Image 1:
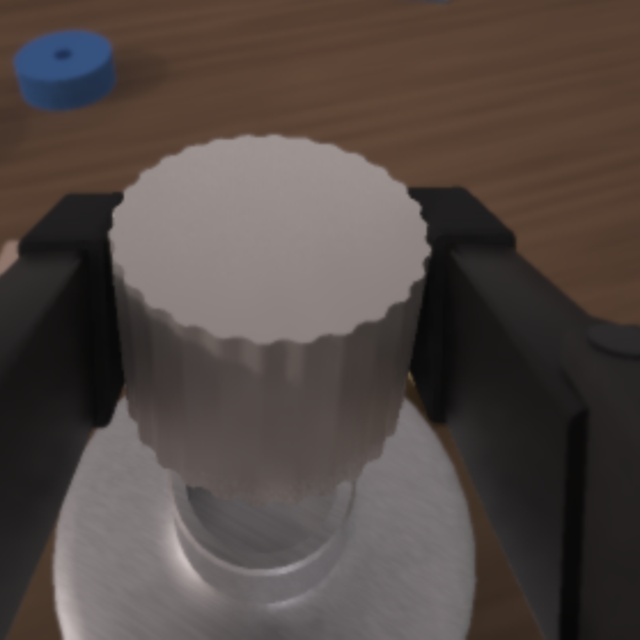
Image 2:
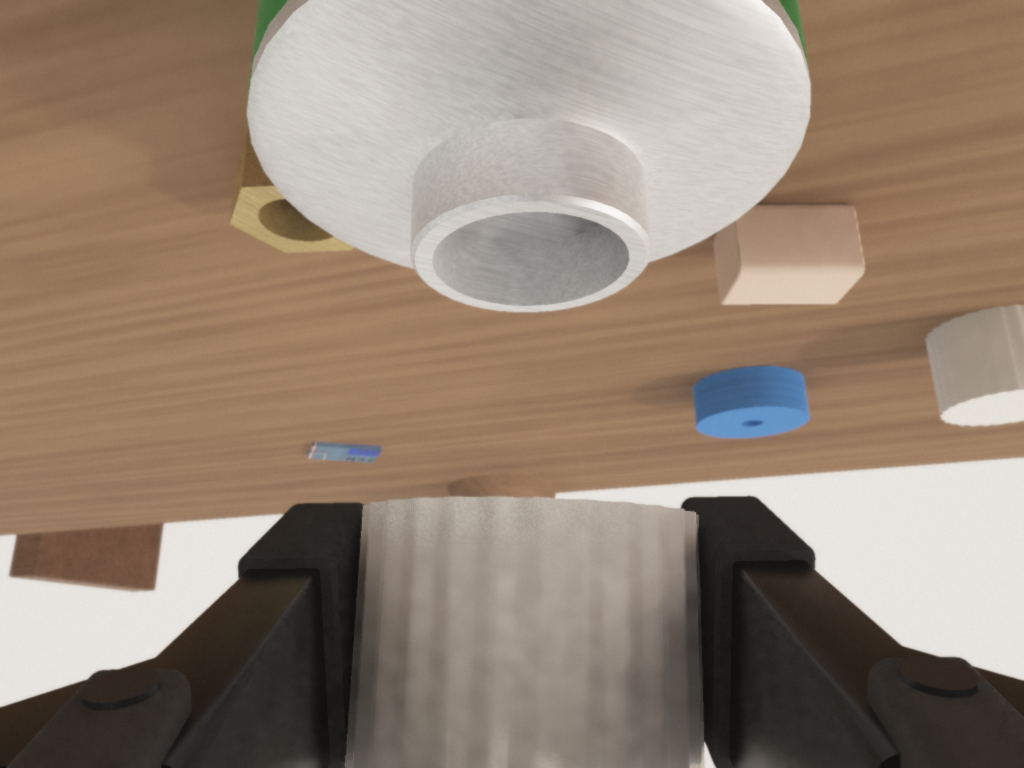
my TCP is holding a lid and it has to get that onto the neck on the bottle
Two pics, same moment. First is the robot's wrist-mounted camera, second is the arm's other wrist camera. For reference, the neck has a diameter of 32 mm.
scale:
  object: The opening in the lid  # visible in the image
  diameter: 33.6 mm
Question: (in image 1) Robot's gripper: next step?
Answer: Swing the lid's rear end 2° to the left and 6° nearer to the camera, pivoting on its leading end. Move the lid 0.7 mm to the left and 3.9 mm further from the camera. Then slide it straight on.
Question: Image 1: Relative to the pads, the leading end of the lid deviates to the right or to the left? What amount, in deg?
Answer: 2° left
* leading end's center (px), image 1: (264, 369)
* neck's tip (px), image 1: (261, 468)
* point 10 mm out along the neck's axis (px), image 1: (261, 436)
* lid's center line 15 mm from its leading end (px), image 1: (267, 289)
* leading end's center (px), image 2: (529, 513)
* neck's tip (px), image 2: (530, 264)
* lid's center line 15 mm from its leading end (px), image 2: (526, 650)
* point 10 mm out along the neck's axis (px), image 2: (532, 333)
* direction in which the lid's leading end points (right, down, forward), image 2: [0.03, -0.97, 0.23]
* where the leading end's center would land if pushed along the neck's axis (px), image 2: (524, 249)
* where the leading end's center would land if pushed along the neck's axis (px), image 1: (267, 491)
